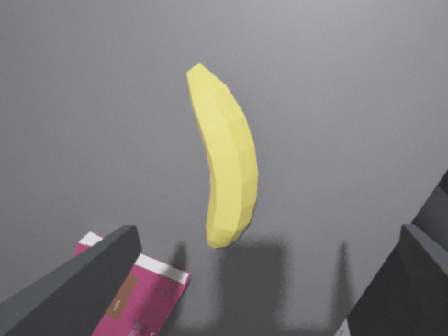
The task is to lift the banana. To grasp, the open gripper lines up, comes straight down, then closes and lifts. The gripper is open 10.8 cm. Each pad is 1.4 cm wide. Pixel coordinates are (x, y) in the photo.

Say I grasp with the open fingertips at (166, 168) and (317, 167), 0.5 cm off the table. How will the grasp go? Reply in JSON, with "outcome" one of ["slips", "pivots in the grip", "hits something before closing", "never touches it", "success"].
{"outcome": "success"}
